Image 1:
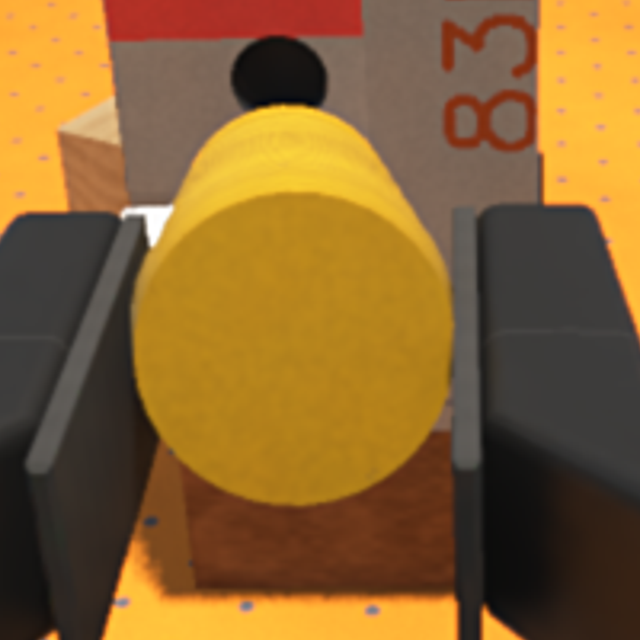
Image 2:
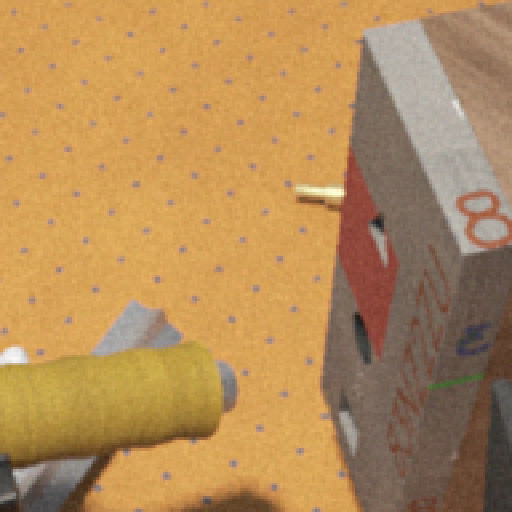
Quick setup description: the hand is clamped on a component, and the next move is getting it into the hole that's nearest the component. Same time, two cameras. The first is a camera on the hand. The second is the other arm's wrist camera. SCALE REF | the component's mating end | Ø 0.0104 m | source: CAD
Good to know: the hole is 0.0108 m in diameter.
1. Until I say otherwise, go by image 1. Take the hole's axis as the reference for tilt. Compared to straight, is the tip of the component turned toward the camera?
No

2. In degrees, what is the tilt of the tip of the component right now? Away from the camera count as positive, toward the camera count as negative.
+21°

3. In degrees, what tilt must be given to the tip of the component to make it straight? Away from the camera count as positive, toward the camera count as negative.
-21°

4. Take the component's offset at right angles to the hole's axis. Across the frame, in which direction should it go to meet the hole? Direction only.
left

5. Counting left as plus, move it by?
3.6 mm
